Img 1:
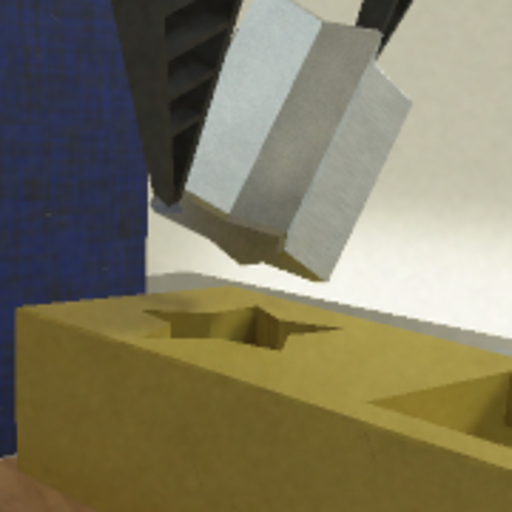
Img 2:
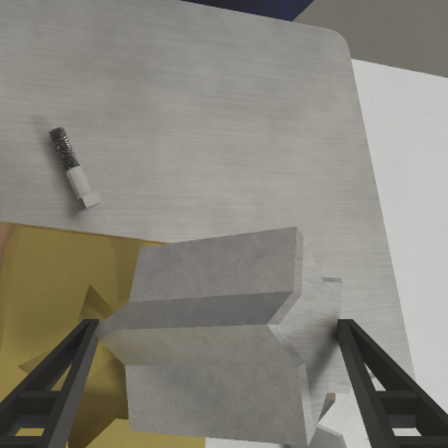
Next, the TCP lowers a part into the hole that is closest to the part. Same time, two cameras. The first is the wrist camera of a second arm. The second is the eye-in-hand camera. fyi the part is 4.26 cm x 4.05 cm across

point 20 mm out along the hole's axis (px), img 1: [237, 227]
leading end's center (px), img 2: [149, 334]

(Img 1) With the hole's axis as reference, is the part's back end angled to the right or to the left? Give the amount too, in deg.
right, 23°

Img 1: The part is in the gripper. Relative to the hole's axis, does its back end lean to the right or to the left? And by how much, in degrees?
right, 23°

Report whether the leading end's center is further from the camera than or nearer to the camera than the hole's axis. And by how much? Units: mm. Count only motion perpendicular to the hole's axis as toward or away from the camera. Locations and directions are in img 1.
further, 10 mm
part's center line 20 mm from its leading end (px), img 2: [214, 333]
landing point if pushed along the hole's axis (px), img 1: [229, 315]
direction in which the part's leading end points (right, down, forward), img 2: [-0.84, 0.19, 0.50]

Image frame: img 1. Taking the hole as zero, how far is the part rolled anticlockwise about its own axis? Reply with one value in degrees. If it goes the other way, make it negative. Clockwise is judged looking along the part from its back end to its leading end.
2
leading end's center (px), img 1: [232, 238]

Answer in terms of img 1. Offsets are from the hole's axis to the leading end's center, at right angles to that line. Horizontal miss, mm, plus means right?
-1 mm

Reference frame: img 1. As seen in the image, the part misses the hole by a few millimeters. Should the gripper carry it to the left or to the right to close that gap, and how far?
To the right, 1 mm
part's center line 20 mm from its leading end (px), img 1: [272, 155]

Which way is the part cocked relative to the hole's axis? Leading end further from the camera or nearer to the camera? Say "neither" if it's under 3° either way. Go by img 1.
nearer

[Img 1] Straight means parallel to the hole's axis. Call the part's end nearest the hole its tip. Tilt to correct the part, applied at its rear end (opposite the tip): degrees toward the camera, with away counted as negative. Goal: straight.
23°
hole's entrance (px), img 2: [106, 369]
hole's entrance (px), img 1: [233, 325]
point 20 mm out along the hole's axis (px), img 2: [128, 369]
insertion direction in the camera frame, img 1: [-0.06, 0.96, 0.29]
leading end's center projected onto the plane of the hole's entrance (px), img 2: [130, 337]

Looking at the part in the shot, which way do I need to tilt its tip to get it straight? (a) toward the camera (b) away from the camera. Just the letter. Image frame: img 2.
b

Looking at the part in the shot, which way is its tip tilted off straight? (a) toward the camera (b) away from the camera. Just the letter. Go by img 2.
a
